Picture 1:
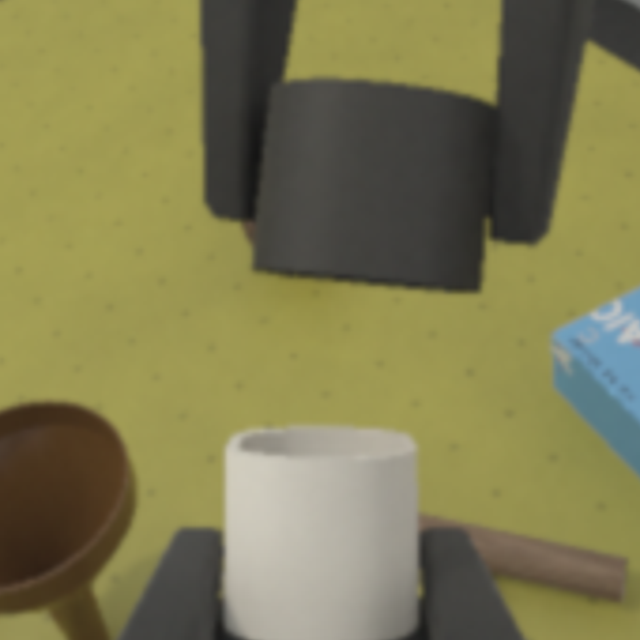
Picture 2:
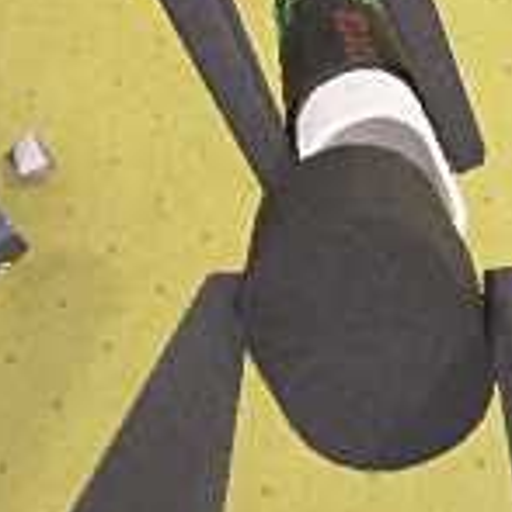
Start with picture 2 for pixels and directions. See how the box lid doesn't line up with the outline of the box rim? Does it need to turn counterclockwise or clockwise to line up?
clockwise
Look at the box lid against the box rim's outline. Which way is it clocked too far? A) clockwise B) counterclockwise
B
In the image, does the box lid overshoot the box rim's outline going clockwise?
No.
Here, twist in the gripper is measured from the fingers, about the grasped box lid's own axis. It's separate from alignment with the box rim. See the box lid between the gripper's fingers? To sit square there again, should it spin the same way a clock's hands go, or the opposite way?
It should spin the same way as a clock's hands, by 26°.
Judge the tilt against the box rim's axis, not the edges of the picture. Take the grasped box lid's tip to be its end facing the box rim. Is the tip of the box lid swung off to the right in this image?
Yes.
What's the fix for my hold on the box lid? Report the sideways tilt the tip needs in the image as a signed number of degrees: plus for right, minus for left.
-6°
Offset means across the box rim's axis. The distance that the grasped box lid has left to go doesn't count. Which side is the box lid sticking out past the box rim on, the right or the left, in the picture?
left
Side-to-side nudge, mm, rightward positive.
4.0 mm
